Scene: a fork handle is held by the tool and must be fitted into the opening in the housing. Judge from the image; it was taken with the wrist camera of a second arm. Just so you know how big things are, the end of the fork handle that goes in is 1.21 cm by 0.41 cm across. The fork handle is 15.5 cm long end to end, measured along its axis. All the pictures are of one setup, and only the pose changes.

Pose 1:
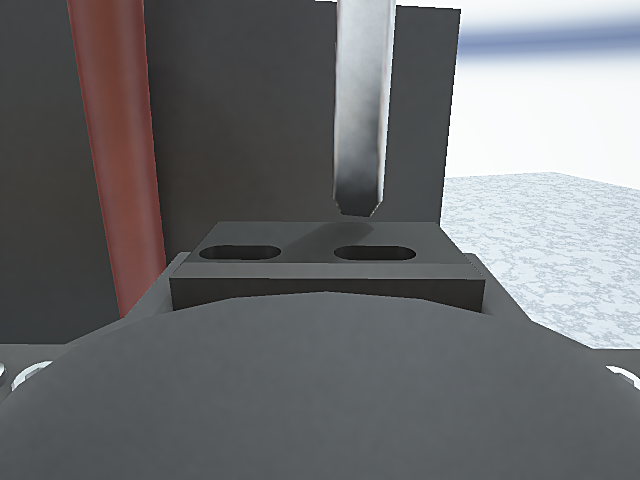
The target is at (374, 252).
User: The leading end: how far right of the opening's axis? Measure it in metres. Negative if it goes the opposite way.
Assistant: -0.004
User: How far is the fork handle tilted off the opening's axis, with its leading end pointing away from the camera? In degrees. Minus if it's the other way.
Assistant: 1
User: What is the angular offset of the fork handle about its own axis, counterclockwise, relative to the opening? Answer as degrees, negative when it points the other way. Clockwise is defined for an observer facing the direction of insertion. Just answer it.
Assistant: -15
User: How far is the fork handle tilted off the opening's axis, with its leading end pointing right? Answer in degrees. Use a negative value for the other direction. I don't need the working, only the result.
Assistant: -1
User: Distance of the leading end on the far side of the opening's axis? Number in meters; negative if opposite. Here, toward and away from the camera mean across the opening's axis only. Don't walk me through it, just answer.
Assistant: 0.020
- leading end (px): (356, 214)

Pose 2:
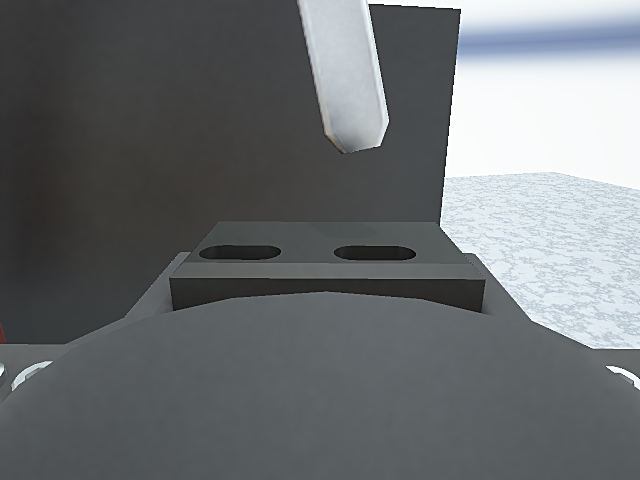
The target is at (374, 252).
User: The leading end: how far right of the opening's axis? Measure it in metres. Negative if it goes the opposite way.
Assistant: -0.003
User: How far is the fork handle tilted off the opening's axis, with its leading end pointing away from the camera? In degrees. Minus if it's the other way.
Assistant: -8
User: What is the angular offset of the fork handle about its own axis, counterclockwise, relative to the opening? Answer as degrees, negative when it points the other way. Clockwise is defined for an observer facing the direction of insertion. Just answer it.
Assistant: 1
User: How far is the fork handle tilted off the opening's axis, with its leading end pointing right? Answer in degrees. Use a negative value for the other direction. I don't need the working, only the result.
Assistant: 13
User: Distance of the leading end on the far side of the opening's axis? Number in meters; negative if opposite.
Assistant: 0.003
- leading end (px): (360, 150)

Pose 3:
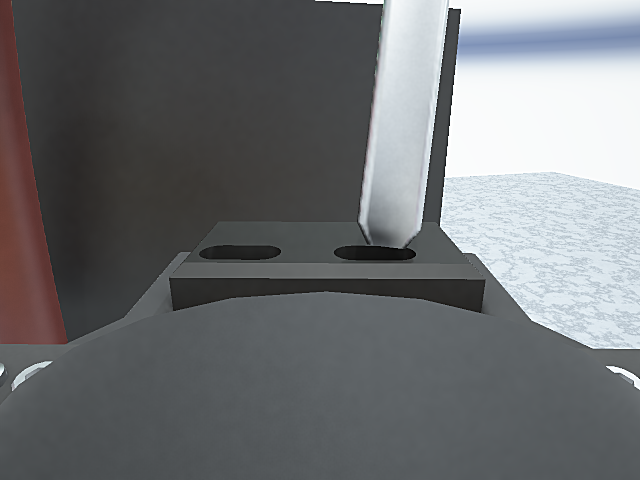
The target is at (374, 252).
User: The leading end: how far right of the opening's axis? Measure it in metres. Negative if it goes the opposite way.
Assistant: 0.002
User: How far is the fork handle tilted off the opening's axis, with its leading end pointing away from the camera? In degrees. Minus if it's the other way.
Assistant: -18
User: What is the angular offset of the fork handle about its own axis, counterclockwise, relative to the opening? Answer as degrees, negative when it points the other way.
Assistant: -1
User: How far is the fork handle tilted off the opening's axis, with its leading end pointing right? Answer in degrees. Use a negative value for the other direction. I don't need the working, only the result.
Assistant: -4
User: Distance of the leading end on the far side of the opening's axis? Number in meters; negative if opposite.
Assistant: -0.001
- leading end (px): (386, 246)

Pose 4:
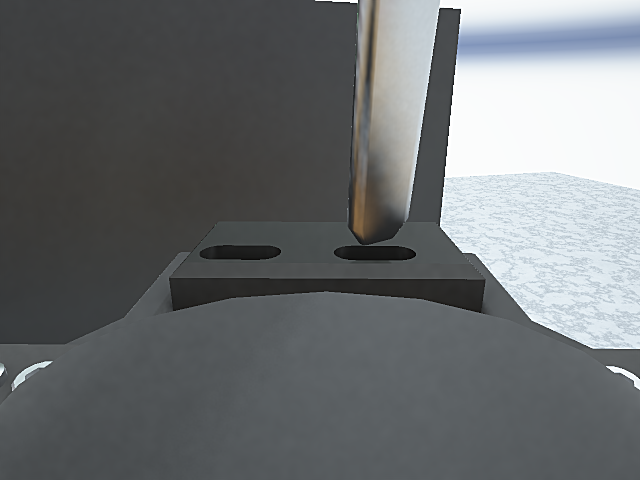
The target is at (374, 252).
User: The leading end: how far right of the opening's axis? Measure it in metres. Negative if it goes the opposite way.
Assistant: 0.000
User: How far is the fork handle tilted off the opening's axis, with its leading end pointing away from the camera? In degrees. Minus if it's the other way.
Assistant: 16
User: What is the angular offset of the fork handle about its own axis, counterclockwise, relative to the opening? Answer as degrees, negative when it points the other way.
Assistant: 24
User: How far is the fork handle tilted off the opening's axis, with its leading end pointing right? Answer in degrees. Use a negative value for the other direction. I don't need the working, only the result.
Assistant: -2
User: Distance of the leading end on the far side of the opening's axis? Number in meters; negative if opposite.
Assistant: -0.002
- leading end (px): (376, 238)

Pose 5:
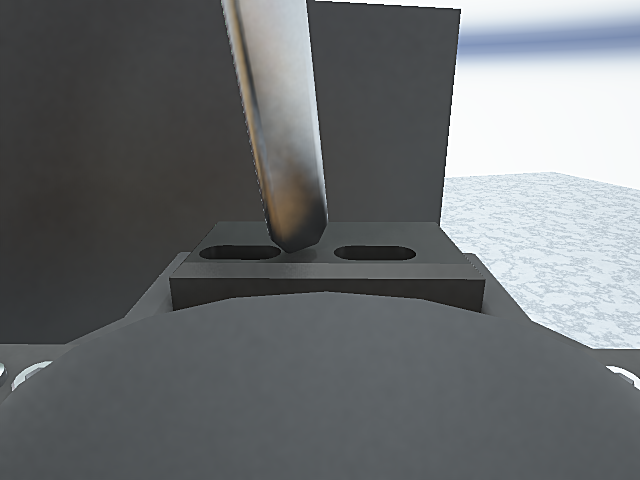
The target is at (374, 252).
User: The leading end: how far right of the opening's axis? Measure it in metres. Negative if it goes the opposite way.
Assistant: -0.014
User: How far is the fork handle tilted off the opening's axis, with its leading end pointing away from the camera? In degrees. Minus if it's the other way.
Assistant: 16
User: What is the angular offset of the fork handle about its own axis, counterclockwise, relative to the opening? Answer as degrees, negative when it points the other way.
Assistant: 27
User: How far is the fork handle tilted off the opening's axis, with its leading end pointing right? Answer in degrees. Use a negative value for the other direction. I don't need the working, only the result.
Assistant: 5
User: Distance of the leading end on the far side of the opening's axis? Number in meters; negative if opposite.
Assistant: 0.001
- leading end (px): (301, 245)

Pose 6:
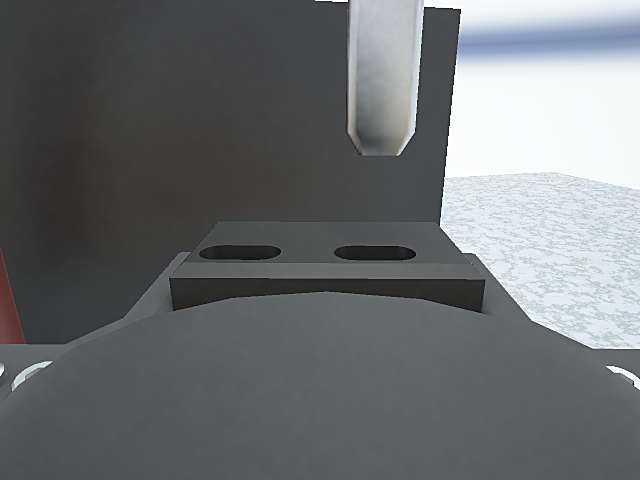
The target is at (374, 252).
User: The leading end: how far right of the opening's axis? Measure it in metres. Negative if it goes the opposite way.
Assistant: 0.000
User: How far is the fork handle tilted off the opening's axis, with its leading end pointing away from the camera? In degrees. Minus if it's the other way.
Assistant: 0
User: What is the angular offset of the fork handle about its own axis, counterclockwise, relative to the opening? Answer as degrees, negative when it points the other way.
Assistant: 0
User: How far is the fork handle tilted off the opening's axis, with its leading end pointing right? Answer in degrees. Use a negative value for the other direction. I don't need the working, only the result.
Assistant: 0
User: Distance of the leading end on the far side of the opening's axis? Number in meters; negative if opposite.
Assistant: 0.000
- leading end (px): (379, 154)

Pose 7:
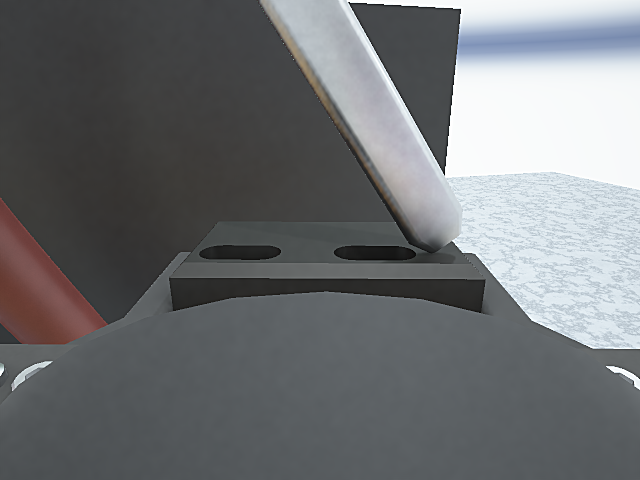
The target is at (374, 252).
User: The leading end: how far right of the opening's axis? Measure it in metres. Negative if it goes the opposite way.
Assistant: 0.013
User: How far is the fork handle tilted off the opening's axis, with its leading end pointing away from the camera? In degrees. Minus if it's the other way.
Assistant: 10
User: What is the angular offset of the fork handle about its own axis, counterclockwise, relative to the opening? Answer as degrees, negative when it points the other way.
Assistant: 13
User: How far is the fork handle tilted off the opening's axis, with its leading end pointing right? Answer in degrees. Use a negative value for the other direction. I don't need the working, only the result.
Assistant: 32
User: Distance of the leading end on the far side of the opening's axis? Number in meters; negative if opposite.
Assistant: 0.003
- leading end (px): (444, 242)

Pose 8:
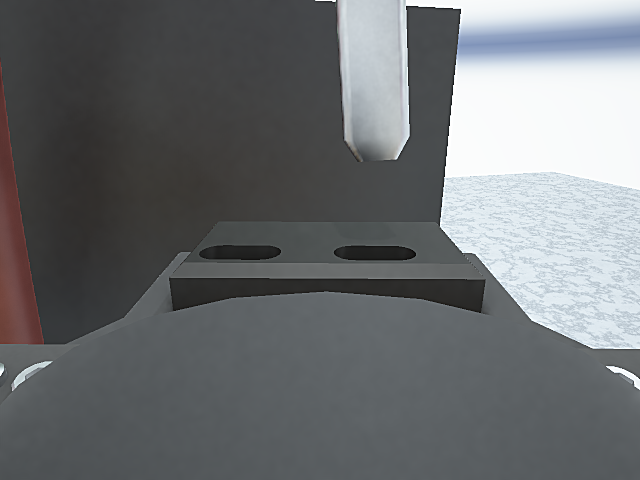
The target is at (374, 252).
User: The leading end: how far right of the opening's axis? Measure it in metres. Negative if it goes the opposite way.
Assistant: 0.000
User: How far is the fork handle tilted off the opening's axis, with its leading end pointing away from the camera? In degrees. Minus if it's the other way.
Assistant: -7
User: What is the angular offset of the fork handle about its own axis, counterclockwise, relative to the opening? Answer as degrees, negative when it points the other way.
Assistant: -1
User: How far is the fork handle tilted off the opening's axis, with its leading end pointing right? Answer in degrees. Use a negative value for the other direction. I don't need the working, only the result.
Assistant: 5
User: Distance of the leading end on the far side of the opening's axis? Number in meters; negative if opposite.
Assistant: 0.003
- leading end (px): (377, 160)
